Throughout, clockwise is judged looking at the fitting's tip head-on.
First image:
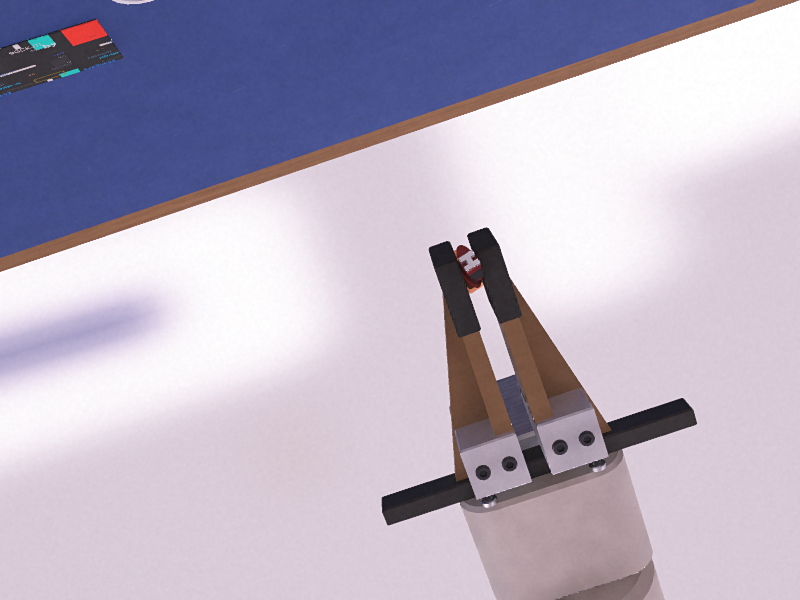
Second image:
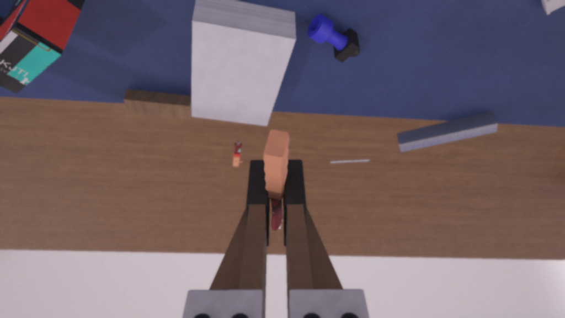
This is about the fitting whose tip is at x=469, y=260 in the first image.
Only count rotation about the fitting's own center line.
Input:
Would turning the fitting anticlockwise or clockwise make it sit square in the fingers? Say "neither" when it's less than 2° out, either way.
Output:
clockwise
